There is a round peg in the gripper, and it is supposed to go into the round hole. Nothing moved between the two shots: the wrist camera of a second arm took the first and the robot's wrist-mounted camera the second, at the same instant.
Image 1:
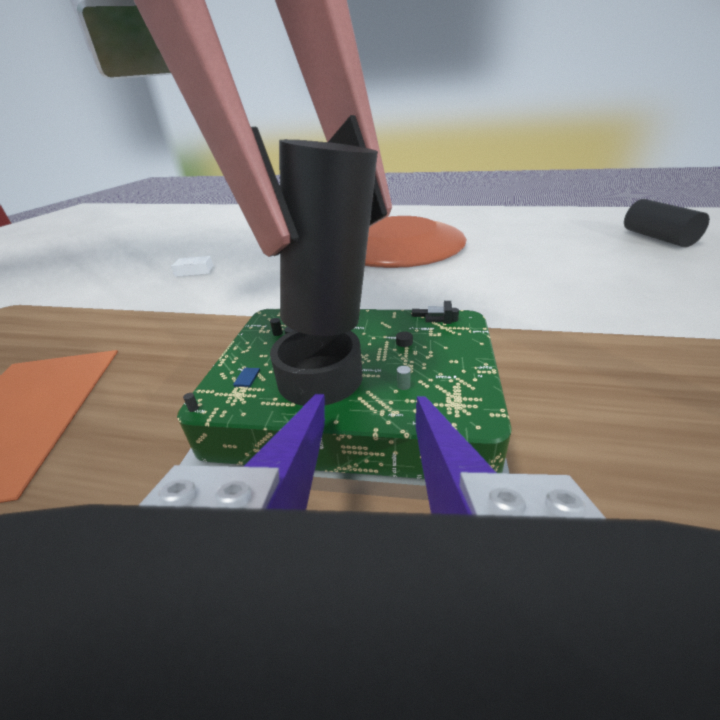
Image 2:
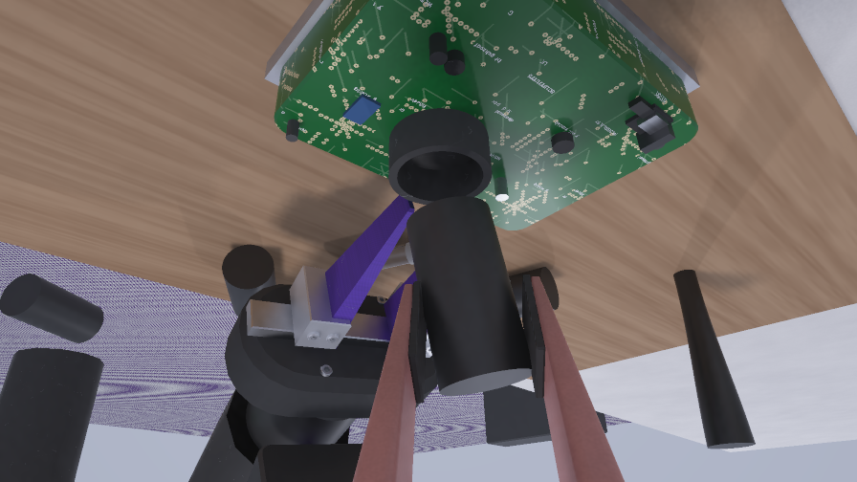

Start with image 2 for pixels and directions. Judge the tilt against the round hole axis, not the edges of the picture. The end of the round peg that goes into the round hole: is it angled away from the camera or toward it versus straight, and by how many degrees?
Toward the camera, 3°
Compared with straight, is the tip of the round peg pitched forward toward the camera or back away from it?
The tip is pitched forward toward the camera.
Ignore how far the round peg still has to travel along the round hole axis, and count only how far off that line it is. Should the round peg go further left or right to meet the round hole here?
left
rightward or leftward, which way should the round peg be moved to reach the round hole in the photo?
leftward
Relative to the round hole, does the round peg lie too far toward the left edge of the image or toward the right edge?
It lies too far toward the right edge.
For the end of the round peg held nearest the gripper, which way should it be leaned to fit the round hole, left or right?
left
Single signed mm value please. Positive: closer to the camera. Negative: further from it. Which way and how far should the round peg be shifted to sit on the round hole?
3.4
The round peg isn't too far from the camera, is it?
Yes, it is.
